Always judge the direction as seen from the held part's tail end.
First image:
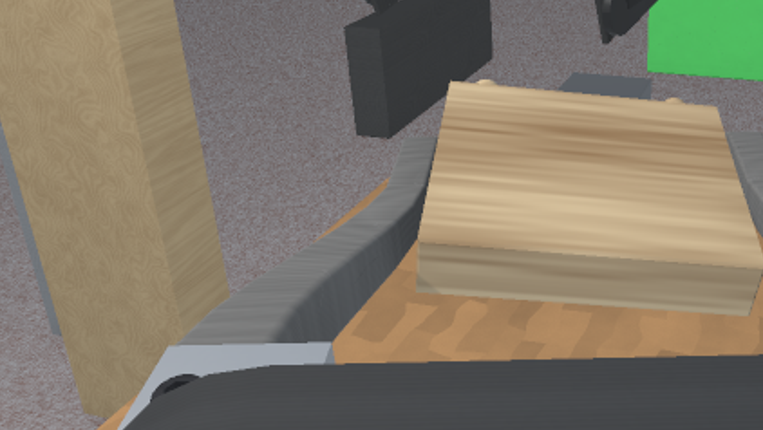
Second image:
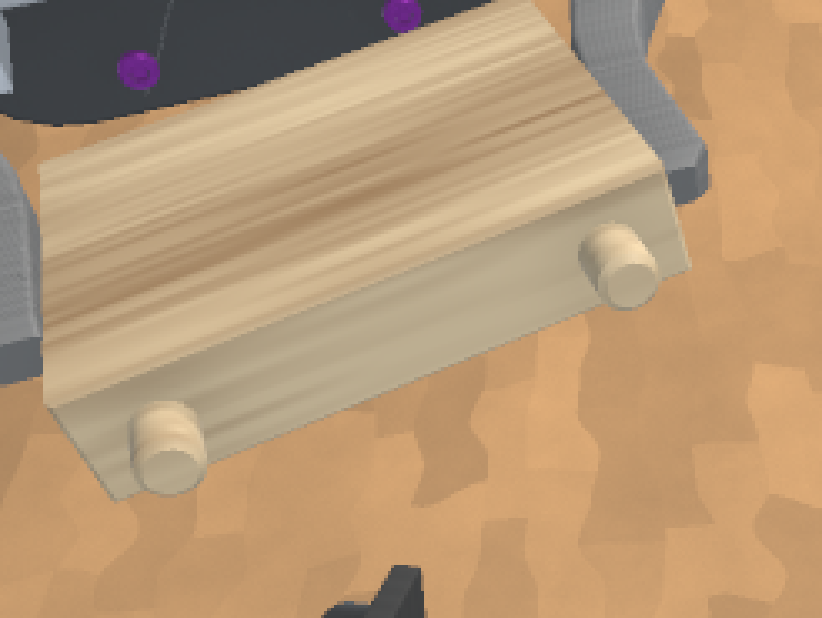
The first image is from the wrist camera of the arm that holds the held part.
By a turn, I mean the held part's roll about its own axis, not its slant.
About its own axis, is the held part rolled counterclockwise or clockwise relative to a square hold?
clockwise
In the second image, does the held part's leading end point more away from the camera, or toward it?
toward
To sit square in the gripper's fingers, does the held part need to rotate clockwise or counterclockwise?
counterclockwise
